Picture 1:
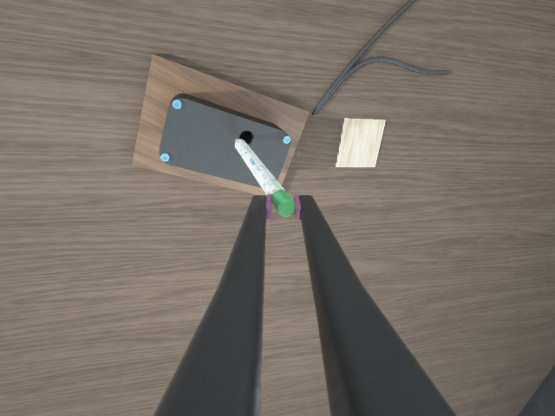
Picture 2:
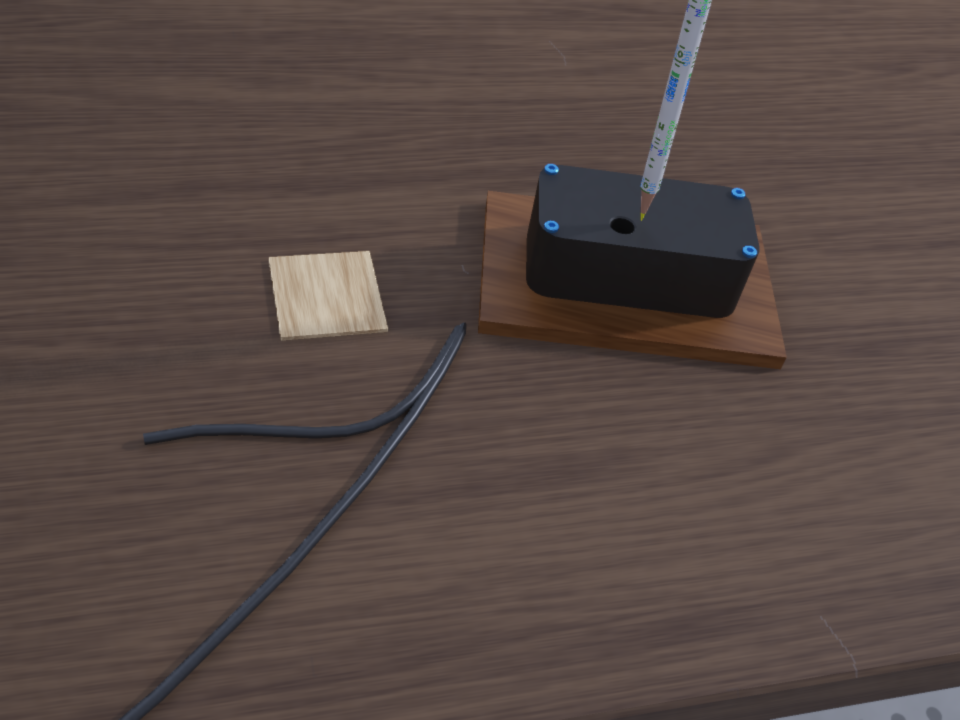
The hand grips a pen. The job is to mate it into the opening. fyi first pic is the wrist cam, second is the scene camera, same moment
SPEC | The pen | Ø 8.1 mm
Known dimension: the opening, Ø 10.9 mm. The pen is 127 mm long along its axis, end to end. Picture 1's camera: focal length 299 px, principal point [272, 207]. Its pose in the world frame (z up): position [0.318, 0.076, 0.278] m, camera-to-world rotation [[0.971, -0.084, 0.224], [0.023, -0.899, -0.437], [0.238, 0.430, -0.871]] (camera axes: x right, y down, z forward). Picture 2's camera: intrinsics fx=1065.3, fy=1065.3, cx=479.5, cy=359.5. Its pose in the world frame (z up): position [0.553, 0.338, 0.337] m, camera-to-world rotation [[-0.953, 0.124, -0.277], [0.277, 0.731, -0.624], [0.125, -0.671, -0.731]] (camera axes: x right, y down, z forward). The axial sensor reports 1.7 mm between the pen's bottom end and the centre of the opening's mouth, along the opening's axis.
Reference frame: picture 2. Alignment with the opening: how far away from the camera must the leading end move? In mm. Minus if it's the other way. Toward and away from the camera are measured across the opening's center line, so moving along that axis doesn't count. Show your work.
Picture 2: leading end at [641, 219], opening at [622, 225]
Picture 1: leading end at [236, 139], opening at [246, 137]
Let g be the gap along the axis, d the offset away from picture 2's camera, and s the offset to the right in picture 2
s ≈ 7.0 mm
In picture 2 it looks 4.3 mm out along the axis: 0.79 g + 0.62 d - 0.01 s = 4.3
In picture 1 it looks -7.3 mm across the axis (right is positive): -0.92 d - 0.39 s = -7.3
Solving: g = 1.6 mm, d = 5.0 mm
So: -5.0

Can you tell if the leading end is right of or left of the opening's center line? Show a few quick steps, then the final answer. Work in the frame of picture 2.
Leading end at [641, 219], opening at [622, 225]
Gap along the axis ≈ 1.7 mm
Pushed straight in, it lands at [640, 222]
Its miss has a component of 16.1 px right
Scale that way ≈ 2.29 px/mm
Offset = 16.1 / 2.29 = 7.0 mm
So: Right

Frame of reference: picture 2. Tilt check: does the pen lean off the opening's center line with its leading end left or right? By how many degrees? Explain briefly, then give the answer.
Leading end at [641, 219]
50 mm back along its center line: [666, 125]
If it were straight, that would be at [670, 125]
The difference has a component of 3.5 px left
At about 2.48 px/mm, that's 3.5 / 2.48 = 1.4 mm
Its tail end leans asin(1.4 / 50) = 2° that way, so its leading end points right
So: 2° right

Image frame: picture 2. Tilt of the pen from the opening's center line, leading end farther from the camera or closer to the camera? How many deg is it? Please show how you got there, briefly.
If it were straight, the pen would be seen about 52° from end-on
It's seen about 51° from end-on
Its tail end leans 52 - 51 = 1° closer to the camera, so its leading end points farther from the camera
So: 1° farther
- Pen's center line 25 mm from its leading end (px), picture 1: [242, 147]
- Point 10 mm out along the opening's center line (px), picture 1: [248, 140]
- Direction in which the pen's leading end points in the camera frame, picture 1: [-0.27, -0.42, 0.86]
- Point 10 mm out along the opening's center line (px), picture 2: [627, 207]
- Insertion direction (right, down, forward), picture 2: [-0.13, 0.67, 0.73]
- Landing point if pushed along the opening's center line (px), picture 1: [235, 138]

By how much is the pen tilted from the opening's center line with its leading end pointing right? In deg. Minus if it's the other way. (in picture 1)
-2

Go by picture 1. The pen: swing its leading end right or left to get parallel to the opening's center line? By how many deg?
2° right
